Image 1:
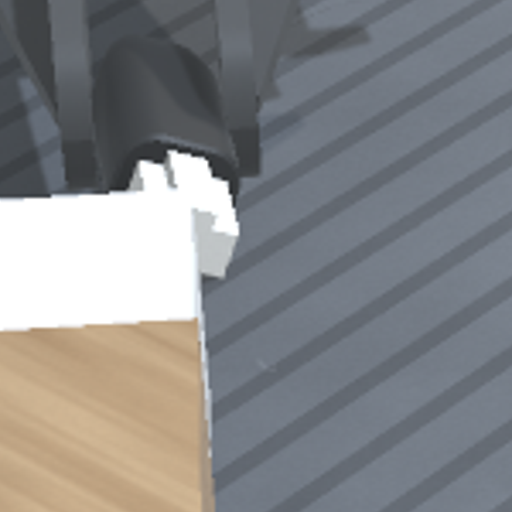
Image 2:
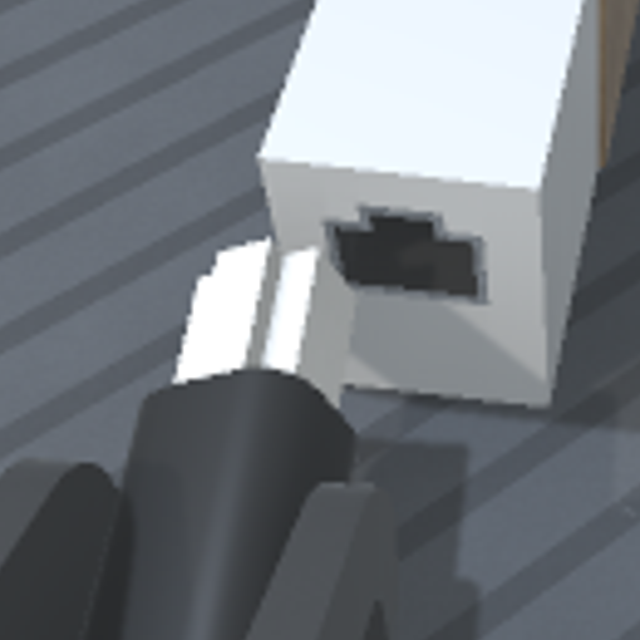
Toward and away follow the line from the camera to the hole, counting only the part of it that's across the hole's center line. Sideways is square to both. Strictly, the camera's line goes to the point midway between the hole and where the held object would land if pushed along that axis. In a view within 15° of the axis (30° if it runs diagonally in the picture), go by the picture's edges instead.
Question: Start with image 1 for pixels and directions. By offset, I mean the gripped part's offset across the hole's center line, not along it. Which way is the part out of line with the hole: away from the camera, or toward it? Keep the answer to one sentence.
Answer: It is out of line toward the camera.

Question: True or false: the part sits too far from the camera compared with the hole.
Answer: False

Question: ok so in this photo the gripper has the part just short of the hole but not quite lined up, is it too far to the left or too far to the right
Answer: too far to the right

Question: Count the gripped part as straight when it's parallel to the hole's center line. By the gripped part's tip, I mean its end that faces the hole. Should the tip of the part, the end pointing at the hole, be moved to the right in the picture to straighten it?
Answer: No

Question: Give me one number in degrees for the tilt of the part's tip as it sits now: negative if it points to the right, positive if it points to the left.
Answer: -6°

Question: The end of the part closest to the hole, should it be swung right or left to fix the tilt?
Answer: It should be swung left.
